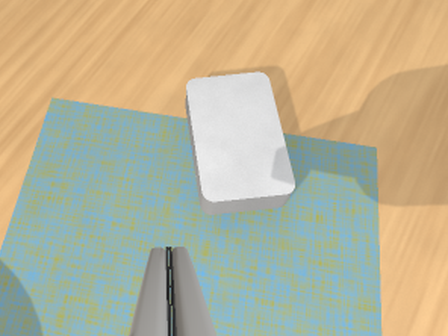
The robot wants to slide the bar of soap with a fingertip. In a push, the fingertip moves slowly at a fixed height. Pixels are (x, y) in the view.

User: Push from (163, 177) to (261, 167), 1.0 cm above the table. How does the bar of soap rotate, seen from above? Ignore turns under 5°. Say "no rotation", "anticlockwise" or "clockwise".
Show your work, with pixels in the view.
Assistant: In the view, it goes mostly right.
The center of mass is at (235, 141).
The push's line passes below the center of mass.
Pushing right, below the center of mass, turns it counterclockwise.
Answer: anticlockwise
